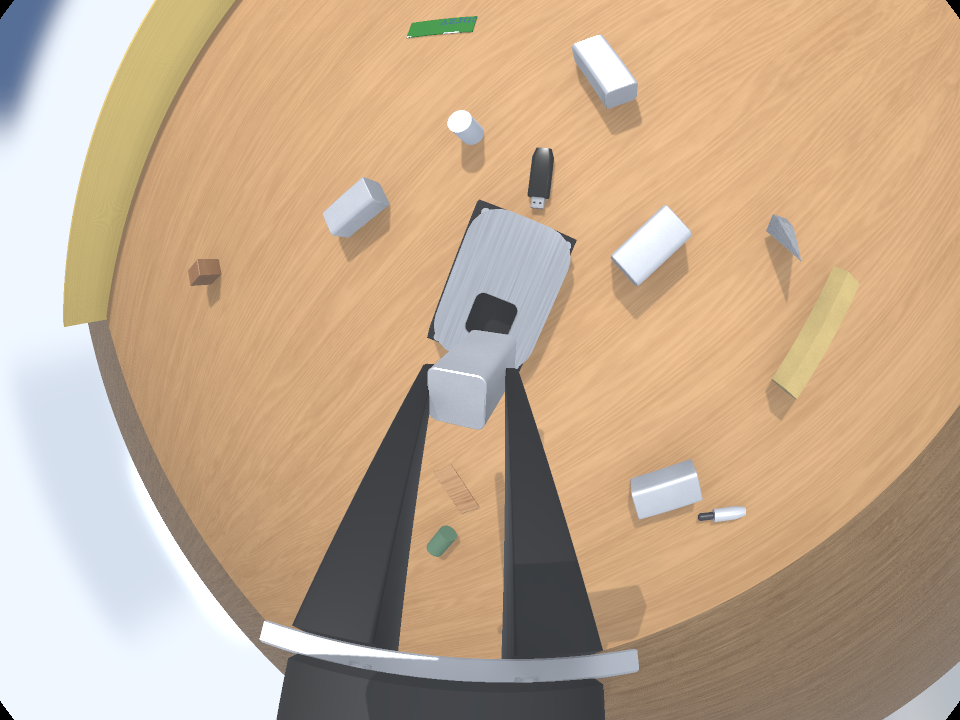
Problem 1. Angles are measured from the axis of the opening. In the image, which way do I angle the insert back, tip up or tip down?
Tip down

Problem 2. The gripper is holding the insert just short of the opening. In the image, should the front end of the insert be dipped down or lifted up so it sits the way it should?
down

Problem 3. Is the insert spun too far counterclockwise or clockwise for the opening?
Counterclockwise

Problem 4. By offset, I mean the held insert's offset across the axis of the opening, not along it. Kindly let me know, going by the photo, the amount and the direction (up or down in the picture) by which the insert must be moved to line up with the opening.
Up, 6.3 mm

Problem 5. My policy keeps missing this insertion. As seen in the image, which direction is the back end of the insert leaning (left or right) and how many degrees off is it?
Left, 18 degrees
